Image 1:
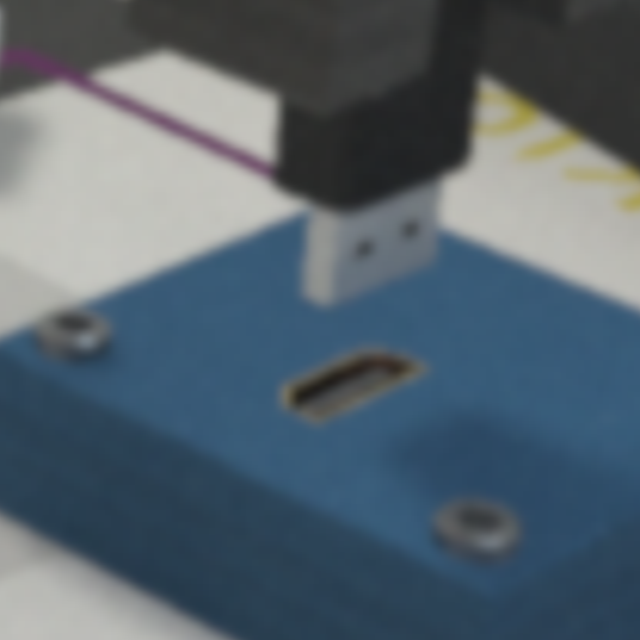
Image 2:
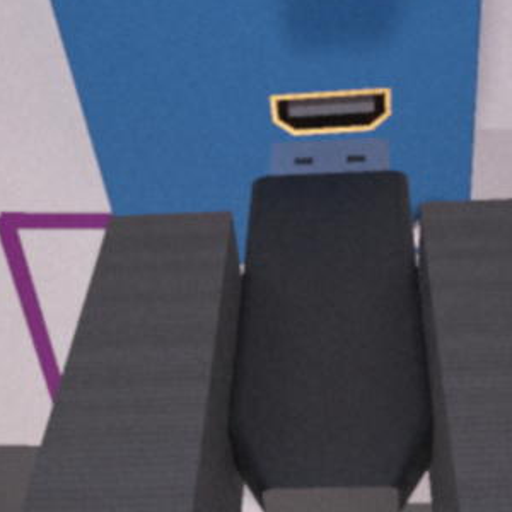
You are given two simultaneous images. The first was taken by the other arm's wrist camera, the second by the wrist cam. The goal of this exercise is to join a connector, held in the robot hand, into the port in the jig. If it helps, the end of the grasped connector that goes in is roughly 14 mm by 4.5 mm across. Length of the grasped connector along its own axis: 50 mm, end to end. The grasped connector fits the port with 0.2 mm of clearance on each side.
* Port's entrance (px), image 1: (347, 382)
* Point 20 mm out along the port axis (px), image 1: (376, 168)
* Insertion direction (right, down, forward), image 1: [-0.03, 0.88, 0.48]
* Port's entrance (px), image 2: (331, 112)
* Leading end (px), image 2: (330, 154)
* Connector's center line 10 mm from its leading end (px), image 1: (372, 167)
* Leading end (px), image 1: (361, 277)

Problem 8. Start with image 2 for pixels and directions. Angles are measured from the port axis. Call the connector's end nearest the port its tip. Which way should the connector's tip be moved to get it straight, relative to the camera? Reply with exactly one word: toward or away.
away

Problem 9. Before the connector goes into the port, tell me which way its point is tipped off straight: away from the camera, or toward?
Toward
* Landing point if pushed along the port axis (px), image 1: (347, 382)
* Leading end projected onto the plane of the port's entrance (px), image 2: (330, 112)

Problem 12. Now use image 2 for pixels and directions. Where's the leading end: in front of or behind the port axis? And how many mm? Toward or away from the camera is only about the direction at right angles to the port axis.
0.1 mm behind

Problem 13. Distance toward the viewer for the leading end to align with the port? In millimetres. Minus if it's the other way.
+0.1
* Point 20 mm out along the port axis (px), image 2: (331, 202)
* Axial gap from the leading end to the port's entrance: 9.9 mm

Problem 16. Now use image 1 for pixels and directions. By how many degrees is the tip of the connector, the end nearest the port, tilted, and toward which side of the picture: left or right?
1.9° to the right

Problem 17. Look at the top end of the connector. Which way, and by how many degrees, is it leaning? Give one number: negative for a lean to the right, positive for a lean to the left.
+1.9°
